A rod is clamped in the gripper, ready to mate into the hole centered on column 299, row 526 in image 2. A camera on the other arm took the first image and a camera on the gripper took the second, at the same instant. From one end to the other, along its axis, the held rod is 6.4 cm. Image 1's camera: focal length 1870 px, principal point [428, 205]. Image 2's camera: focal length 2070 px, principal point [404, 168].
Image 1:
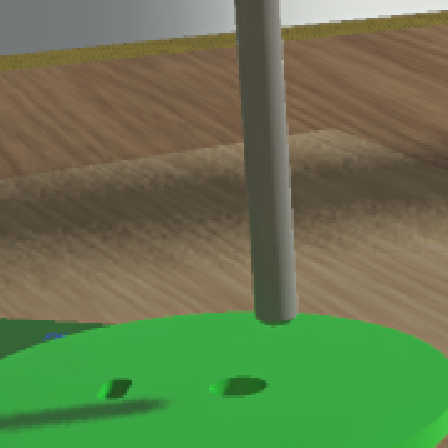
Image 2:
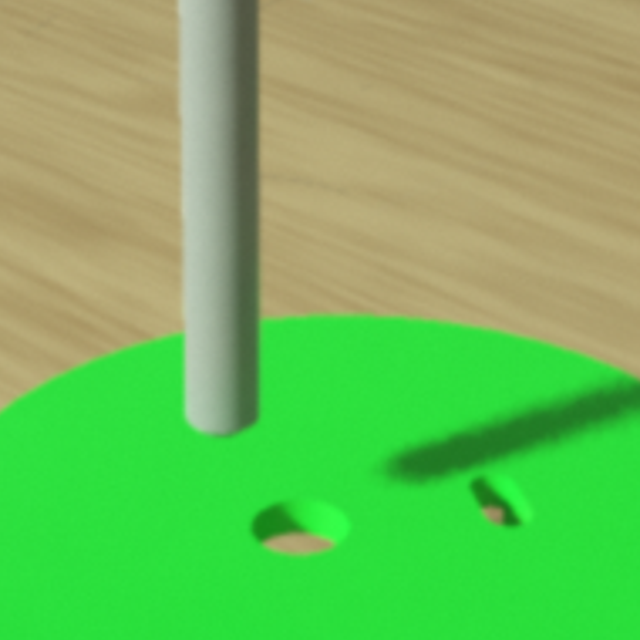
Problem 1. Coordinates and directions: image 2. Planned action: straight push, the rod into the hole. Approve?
Not yet. Move the rod 5.6 mm right. Then guide it straight in.
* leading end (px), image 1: [276, 321]
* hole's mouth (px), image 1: [238, 386]
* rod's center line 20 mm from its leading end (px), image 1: [267, 163]
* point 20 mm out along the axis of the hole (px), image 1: [228, 233]
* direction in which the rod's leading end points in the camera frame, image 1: [0.04, 0.97, 0.25]
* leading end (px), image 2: [223, 425]
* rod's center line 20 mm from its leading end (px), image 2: [221, 172]
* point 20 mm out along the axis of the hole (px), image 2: [301, 285]
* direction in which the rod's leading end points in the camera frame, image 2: [-0.03, 0.92, 0.39]
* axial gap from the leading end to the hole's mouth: 8.8 mm
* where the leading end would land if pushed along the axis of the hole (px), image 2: [224, 528]
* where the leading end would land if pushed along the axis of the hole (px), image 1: [280, 388]
